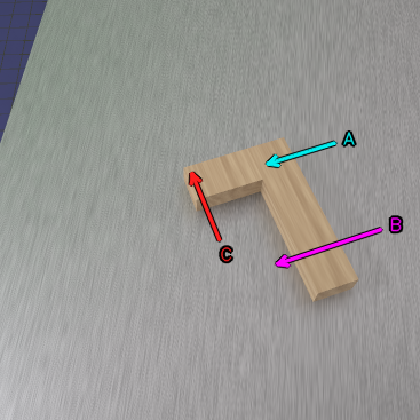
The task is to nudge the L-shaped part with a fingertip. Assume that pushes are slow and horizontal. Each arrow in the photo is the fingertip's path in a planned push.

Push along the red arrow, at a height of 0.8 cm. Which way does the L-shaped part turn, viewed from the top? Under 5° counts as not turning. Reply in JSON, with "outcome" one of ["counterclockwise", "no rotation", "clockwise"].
{"outcome": "clockwise"}
